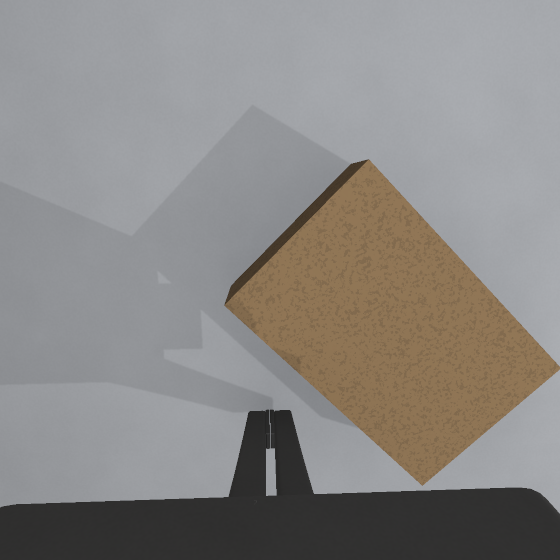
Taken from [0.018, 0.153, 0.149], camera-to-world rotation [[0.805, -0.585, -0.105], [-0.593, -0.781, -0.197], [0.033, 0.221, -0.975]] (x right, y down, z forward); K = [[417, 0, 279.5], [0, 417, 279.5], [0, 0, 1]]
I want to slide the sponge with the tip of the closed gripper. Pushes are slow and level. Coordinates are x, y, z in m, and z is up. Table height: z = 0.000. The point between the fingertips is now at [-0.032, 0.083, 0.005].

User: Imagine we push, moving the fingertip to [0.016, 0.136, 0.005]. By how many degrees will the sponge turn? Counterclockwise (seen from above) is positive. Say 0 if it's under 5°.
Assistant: -32
